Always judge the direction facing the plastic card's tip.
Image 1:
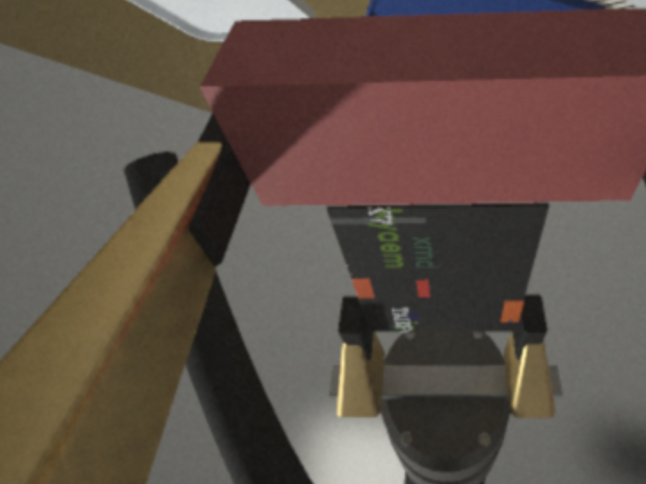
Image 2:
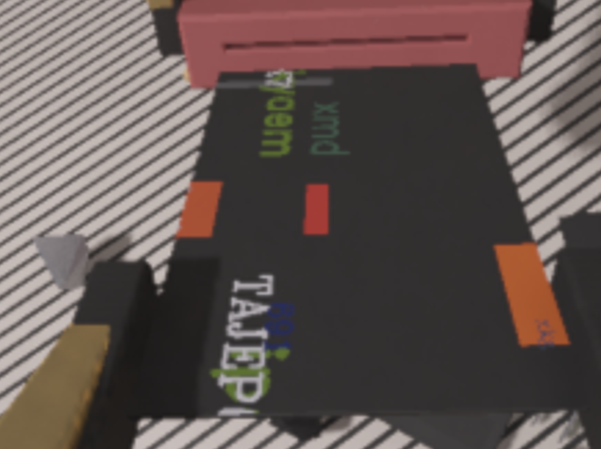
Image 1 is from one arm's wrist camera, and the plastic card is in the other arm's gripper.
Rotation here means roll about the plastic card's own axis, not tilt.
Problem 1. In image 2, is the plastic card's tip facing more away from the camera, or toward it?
away
